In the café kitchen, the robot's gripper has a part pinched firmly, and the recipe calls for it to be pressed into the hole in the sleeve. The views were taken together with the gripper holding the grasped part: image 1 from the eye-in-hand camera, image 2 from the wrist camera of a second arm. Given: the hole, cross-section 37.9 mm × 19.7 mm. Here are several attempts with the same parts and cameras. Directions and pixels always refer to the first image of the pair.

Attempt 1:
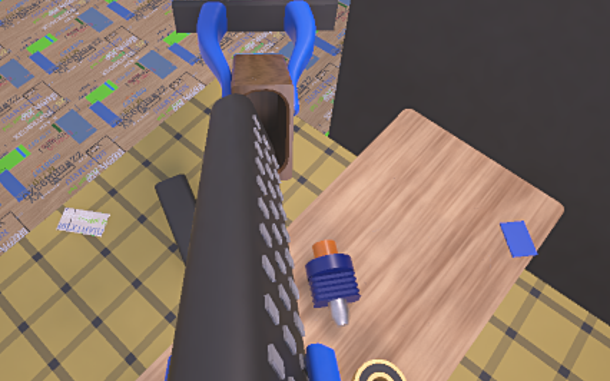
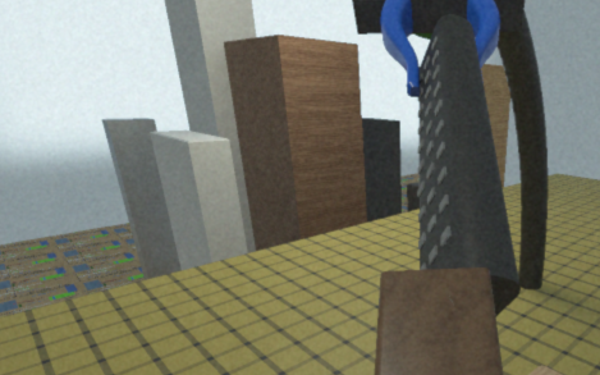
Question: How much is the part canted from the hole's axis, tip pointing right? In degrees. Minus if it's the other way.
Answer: 0
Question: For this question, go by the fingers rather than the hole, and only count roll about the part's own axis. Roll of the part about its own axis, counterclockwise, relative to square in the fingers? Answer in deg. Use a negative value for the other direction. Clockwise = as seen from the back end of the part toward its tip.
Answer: +23
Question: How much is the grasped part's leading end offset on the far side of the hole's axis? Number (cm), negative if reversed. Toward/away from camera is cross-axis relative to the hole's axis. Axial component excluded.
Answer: -0.1
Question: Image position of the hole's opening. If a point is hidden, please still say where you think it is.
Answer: (263, 135)
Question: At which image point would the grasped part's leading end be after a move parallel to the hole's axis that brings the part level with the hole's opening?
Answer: (243, 134)

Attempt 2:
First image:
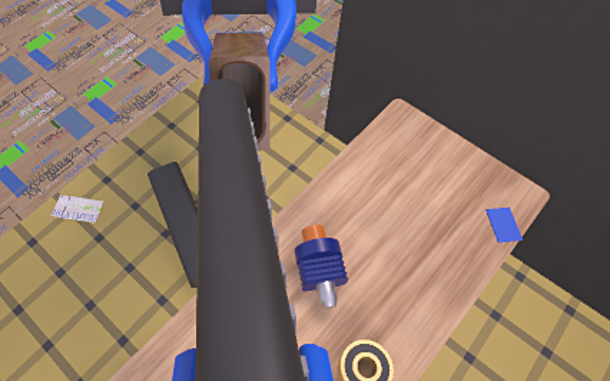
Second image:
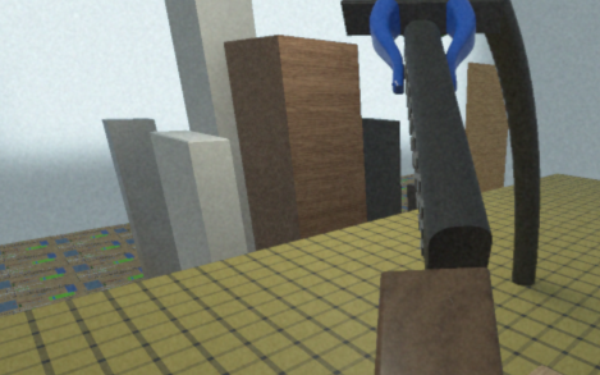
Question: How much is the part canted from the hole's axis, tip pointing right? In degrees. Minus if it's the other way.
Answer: -4
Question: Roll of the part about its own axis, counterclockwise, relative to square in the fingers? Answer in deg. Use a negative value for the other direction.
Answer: +3
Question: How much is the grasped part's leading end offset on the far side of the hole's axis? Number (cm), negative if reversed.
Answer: +0.1
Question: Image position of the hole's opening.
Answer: (240, 106)
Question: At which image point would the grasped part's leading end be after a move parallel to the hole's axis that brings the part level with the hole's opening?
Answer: (225, 108)

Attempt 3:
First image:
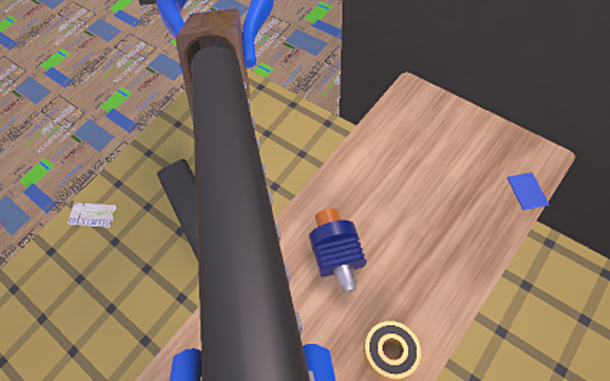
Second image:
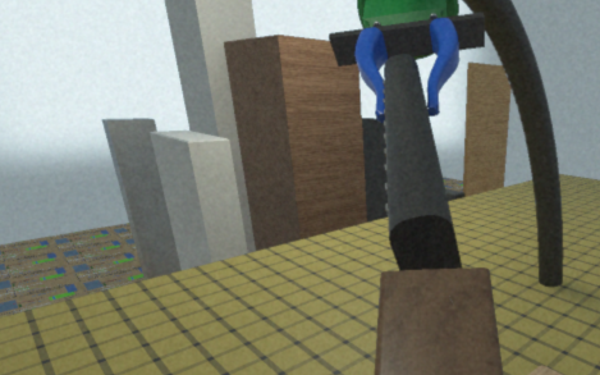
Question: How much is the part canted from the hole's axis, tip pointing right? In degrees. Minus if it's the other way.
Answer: -8
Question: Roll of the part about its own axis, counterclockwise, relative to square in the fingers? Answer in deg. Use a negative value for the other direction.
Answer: -3
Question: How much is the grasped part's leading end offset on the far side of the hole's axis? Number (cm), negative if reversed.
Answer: -0.2
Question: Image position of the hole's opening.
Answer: (214, 83)
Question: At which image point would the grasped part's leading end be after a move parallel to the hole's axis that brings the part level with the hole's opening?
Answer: (217, 79)

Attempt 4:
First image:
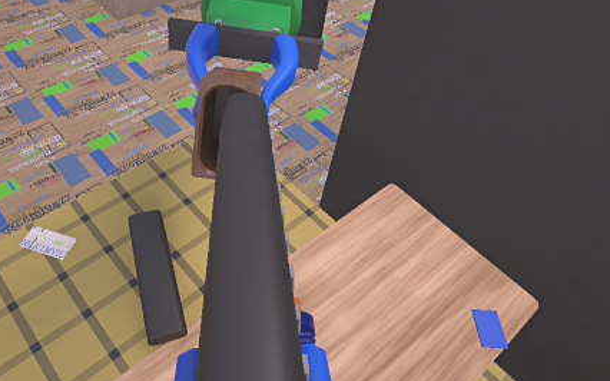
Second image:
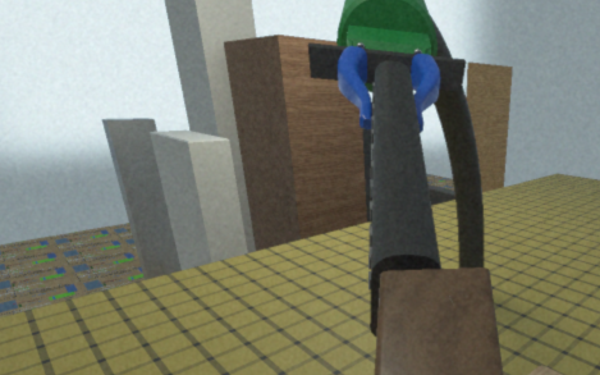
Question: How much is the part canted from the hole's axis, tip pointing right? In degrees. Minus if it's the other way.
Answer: -3
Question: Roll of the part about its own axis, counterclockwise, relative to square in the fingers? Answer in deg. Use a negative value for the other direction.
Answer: 0
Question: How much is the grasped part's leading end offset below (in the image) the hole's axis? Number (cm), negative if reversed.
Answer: 0.0
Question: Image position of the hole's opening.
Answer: (224, 132)
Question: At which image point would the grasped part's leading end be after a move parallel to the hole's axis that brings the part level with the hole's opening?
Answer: (245, 132)
